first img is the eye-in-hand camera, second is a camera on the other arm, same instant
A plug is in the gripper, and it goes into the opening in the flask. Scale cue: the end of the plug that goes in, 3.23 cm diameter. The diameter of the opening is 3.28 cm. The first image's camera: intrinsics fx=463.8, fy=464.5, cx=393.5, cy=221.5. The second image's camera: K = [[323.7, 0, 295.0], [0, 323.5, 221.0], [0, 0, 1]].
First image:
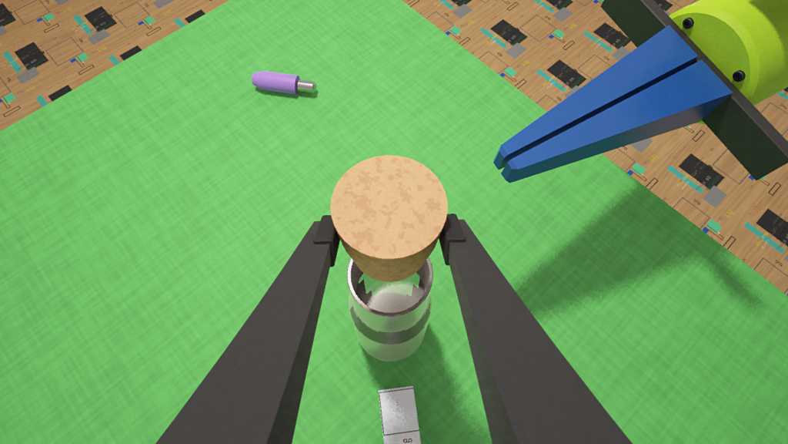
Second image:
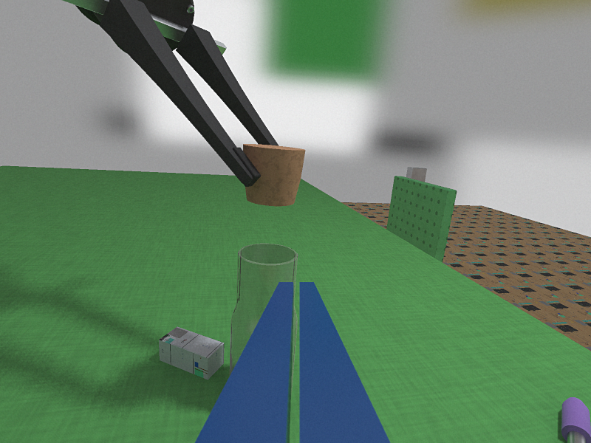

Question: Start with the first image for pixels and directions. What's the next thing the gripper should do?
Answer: It's lined up and straight, so slide it straight in.
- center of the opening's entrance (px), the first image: (390,273)
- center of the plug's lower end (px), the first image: (389,244)
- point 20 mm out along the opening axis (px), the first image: (389,256)
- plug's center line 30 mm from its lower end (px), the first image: (389,204)
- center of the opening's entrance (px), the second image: (268,253)
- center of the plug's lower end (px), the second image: (270,200)
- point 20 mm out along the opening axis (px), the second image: (269,220)
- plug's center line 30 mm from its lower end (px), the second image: (274,147)
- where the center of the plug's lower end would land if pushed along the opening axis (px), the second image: (267,252)
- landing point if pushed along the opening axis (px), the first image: (390,273)
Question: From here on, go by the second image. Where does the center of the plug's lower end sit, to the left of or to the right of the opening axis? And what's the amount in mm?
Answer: left, 0.2 mm
